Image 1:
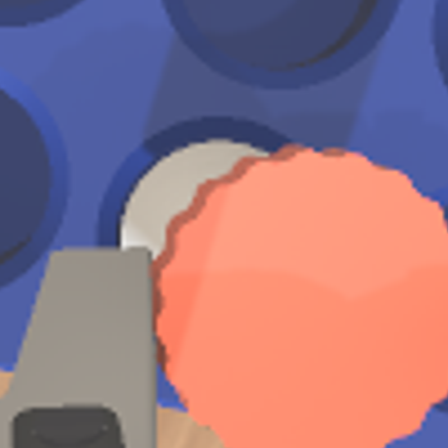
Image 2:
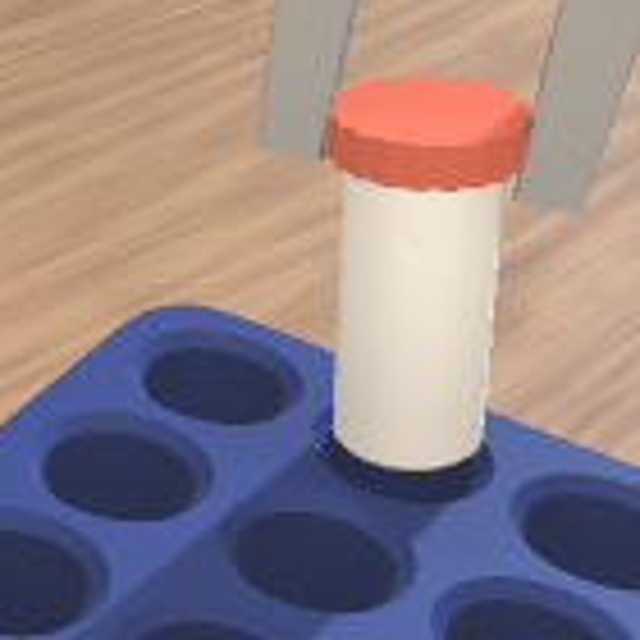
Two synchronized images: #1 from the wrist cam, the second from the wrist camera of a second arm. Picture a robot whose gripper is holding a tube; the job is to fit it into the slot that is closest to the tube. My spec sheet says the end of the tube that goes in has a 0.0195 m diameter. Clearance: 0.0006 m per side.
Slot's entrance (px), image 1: (217, 239)
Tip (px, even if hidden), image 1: (216, 238)
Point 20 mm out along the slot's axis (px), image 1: (222, 261)
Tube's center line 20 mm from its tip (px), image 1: (252, 265)
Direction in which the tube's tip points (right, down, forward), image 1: [-0.12, -0.18, 0.98]
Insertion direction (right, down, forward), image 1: [0.02, -0.16, 0.99]
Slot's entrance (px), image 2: (401, 448)
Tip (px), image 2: (406, 436)
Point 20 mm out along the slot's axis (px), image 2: (431, 322)
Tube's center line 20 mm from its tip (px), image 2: (415, 303)
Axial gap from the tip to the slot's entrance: 2.3 mm
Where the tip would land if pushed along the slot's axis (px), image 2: (402, 450)
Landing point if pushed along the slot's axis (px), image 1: (216, 236)

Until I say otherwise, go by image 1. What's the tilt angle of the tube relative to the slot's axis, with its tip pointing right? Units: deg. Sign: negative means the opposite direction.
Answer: -8

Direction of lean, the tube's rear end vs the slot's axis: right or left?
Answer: Right

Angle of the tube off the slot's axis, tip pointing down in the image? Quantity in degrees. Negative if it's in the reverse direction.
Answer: -1
